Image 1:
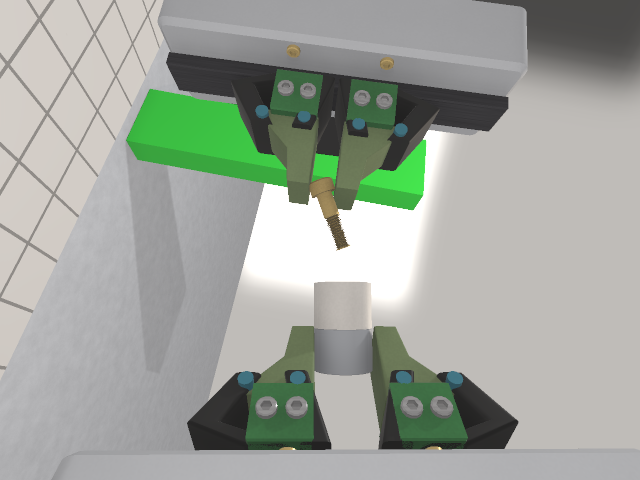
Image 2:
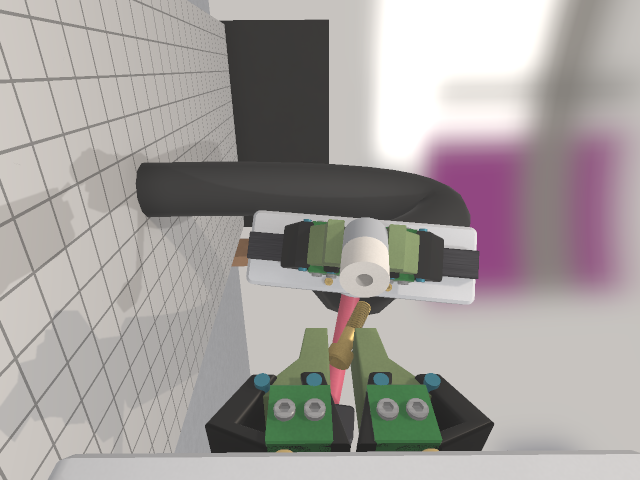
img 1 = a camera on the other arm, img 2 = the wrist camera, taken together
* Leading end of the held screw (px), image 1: (343, 248)
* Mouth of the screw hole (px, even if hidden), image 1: (342, 283)
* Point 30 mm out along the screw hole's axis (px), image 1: (341, 203)
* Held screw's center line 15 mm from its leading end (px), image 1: (329, 210)
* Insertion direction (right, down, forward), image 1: [0.00, 0.99, -0.16]
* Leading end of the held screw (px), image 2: (364, 305)
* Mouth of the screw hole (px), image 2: (364, 280)
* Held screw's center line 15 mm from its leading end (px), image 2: (349, 336)
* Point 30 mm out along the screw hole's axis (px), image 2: (362, 339)
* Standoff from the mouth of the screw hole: 12.7 mm
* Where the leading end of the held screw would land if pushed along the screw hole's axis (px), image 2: (364, 282)
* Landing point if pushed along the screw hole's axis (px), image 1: (343, 282)

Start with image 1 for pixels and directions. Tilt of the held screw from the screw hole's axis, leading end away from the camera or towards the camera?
Away

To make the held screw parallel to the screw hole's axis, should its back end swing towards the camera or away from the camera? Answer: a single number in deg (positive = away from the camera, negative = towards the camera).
9

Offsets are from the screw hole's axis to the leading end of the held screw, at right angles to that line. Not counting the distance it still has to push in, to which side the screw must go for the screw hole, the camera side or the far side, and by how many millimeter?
To the far side, 1.3 mm.

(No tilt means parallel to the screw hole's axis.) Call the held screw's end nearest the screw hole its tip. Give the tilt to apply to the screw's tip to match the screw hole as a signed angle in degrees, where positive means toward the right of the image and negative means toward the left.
-19°

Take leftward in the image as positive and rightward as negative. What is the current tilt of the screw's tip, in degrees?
-19°
